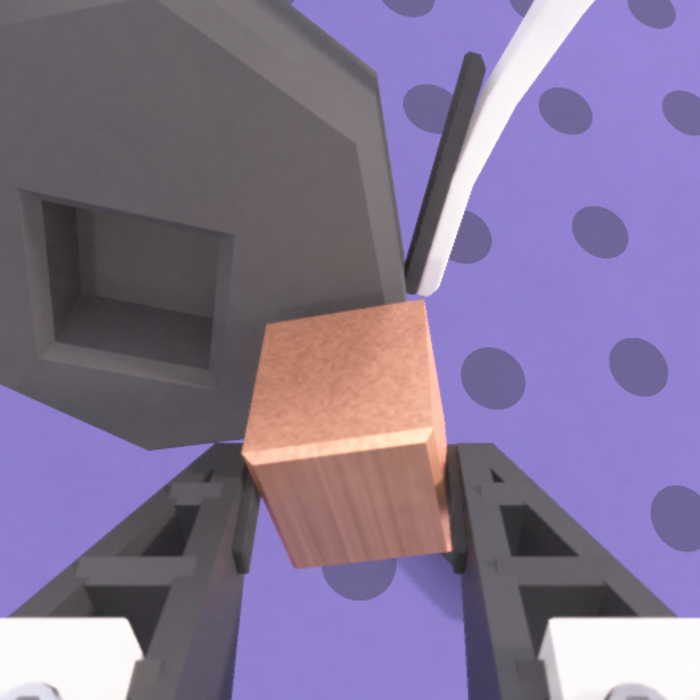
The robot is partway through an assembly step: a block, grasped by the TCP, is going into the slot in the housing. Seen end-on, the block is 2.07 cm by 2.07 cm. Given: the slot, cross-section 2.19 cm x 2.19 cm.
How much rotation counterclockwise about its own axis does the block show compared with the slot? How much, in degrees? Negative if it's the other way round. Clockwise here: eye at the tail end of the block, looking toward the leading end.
24
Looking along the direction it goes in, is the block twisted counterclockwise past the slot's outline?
Yes.
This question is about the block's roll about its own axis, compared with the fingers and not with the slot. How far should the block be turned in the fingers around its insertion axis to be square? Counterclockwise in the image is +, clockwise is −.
-11°
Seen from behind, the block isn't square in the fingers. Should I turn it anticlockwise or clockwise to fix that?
clockwise
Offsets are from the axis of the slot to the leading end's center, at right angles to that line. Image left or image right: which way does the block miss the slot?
Image right
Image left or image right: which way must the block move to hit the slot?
Image left
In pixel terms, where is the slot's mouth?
(129, 301)
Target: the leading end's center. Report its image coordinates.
(360, 370)
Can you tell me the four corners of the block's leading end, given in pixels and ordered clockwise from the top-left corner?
(276, 324), (417, 302), (436, 410), (312, 428)
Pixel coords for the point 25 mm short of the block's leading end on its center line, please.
(356, 504)
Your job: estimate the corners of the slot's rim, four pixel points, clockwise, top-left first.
(36, 207), (217, 245), (206, 378), (50, 350)
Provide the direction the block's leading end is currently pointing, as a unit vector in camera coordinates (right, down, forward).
[0.00, -0.71, 0.70]
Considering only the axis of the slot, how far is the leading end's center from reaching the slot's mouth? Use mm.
4.1 mm
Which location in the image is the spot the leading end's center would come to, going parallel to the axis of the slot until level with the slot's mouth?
(361, 352)
